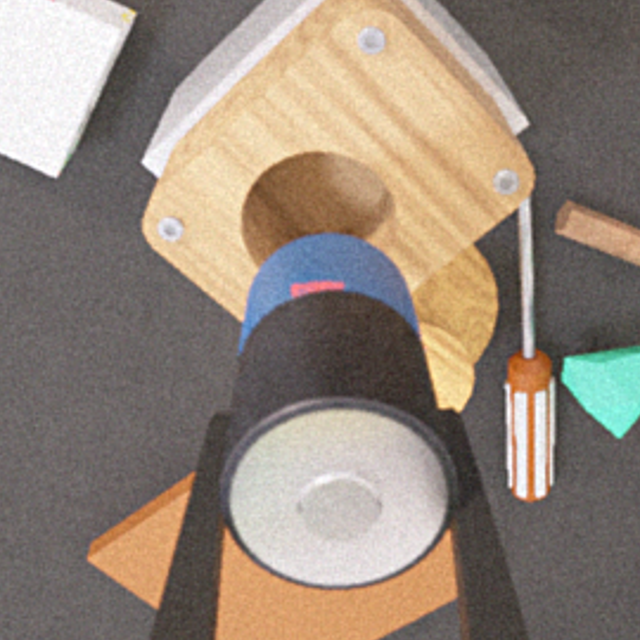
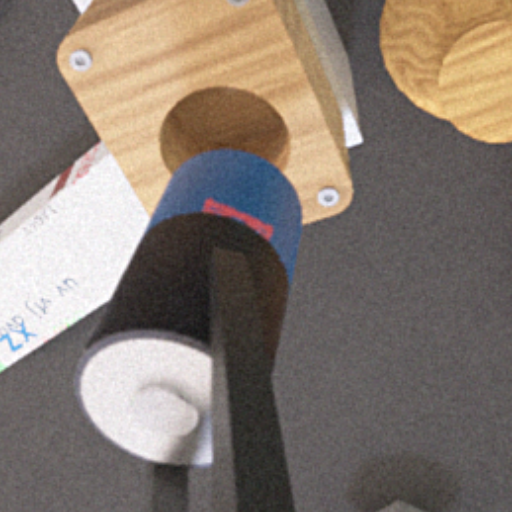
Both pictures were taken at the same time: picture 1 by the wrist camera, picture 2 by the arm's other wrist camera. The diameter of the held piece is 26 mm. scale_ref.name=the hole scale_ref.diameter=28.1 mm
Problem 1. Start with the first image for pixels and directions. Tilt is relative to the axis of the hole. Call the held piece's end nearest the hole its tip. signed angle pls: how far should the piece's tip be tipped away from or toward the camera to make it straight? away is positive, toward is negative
-7°
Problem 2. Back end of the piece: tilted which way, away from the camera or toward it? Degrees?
Toward the camera, 7°
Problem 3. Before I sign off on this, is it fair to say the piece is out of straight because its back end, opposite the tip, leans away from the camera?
No
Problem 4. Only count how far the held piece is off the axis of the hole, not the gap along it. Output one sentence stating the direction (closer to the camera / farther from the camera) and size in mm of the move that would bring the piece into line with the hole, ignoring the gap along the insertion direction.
Move it 3.0 mm closer to the camera.
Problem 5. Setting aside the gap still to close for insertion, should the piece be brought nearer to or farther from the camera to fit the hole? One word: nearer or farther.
nearer
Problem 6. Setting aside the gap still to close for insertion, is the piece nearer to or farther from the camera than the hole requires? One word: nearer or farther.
farther
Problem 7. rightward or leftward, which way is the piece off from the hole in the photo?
rightward
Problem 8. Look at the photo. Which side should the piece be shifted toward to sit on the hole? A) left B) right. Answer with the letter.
A
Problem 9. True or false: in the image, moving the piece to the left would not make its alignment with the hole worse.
True
